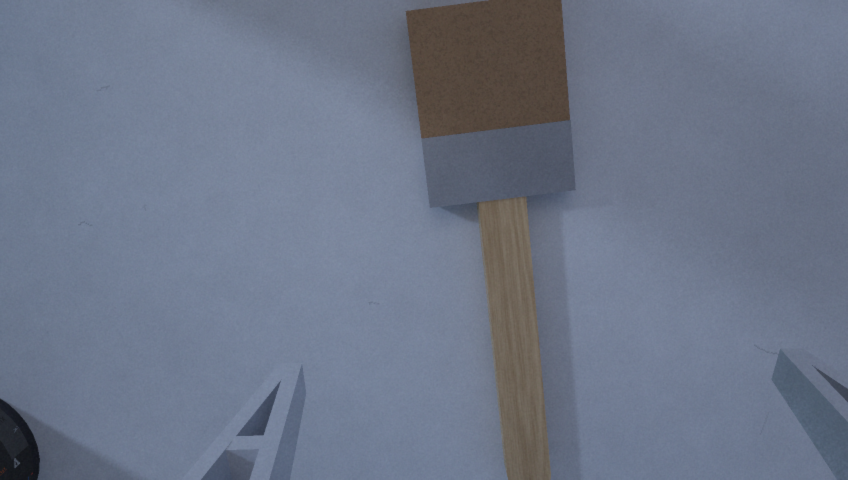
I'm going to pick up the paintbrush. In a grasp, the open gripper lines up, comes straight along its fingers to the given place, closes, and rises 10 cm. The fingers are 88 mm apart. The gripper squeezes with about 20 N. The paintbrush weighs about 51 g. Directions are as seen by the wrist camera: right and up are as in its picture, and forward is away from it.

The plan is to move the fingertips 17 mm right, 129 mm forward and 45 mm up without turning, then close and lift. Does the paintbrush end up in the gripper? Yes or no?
Yes
